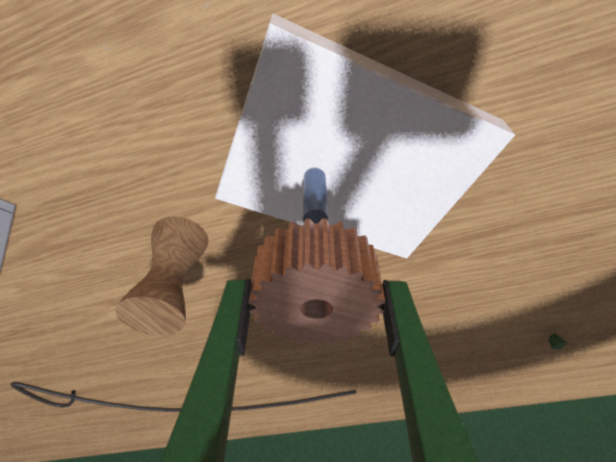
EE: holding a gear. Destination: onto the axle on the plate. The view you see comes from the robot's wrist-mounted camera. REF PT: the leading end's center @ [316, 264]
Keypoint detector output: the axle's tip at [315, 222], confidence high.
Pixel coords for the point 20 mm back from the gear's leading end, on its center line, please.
[316, 305]
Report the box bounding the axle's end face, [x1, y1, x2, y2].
[307, 215, 323, 228]
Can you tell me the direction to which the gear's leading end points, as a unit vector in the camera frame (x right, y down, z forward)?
[0.01, -0.68, 0.73]
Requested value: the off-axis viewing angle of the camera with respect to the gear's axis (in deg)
48.0 degrees
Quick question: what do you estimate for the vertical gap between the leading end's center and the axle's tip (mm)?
25 mm
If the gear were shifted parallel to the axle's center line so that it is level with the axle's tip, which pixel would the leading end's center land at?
[315, 222]
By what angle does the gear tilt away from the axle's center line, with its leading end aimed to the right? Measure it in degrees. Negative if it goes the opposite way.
0.0
